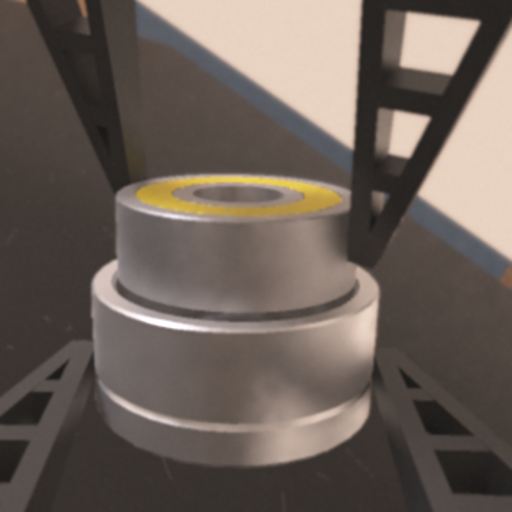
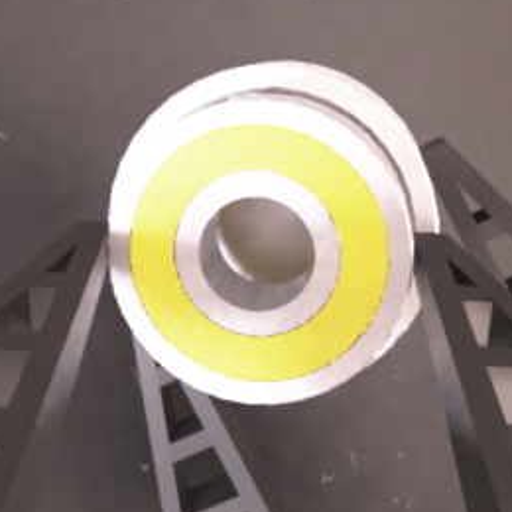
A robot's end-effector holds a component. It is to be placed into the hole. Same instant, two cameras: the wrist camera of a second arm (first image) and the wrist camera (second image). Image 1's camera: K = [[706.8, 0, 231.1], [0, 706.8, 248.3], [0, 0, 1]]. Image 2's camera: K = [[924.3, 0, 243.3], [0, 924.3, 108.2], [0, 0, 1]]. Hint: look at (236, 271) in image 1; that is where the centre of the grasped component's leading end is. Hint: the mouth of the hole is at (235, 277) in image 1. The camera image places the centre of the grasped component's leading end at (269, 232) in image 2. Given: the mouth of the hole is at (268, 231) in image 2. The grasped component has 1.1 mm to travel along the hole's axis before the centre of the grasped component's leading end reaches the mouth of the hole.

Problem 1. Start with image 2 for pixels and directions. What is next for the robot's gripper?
It's lined up and straight, so slide it straight in.
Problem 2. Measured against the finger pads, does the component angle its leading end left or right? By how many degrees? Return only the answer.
right, 7 deg
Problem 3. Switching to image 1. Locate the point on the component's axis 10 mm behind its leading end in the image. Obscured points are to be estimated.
(237, 218)
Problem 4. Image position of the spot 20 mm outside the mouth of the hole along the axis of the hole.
(237, 168)
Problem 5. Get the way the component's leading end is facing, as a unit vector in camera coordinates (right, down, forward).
[-0.02, 0.97, 0.26]
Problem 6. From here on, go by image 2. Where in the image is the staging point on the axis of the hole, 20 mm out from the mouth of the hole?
(250, 262)
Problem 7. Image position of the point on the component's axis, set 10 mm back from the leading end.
(260, 246)
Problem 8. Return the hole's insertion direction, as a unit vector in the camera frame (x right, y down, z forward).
[0.15, -0.08, 0.99]
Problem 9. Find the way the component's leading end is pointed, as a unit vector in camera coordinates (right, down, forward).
[0.15, -0.07, 0.99]
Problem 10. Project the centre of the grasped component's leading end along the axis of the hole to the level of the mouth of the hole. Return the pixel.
(269, 231)
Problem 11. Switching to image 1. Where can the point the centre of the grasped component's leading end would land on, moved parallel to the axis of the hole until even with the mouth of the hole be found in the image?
(236, 277)
